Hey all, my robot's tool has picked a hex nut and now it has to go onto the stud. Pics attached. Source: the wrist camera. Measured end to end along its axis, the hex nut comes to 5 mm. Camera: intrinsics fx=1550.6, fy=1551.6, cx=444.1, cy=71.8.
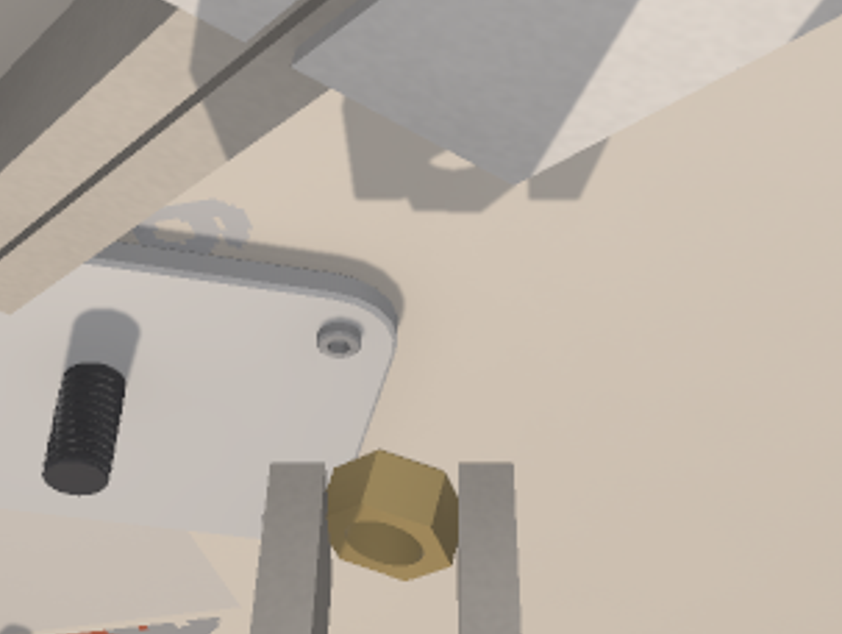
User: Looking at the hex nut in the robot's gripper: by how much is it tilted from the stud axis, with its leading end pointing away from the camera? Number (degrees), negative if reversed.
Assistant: -2
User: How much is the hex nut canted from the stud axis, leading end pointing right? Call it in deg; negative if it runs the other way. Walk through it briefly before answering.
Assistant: Leading end at (400, 486)
10 mm back along its center line: (367, 601)
If it were straight, that would be at (397, 605)
The difference has a component of 30.2 px left
At about 13.21 px/mm, that's 30.2 / 13.21 = 2.3 mm
Its rear end leans asin(2.3 / 10) = 13° that way, so its leading end points right
Answer: 13
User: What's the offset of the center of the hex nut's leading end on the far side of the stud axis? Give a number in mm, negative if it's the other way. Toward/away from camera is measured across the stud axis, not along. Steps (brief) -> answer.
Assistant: Leading end at (400, 486), stud at (75, 479)
Gap along the axis ≈ 6.3 mm
Pushed straight on, it lands at (402, 418)
Its miss has a component of 87.7 px closer to the camera
Scale that way ≈ 6.39 px/mm
Offset = 87.7 / 6.39 = 13.7 mm
Answer: -13.7
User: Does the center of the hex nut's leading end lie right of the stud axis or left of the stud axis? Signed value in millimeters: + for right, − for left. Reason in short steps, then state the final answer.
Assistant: Leading end at (400, 486), stud at (75, 479)
Gap along the axis ≈ 6.3 mm
Pushed straight on, it lands at (402, 418)
Its miss has a component of 318.0 px right
Scale that way ≈ 11.84 px/mm
Offset = 318.0 / 11.84 = 26.9 mm
Answer: 26.9
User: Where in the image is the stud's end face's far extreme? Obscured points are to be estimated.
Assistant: (75, 496)
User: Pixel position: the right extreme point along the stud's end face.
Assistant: (109, 482)
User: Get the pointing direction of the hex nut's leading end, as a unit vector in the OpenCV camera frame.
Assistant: [0.23, -0.68, 0.70]
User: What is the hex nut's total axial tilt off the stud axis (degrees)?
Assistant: 13 deg
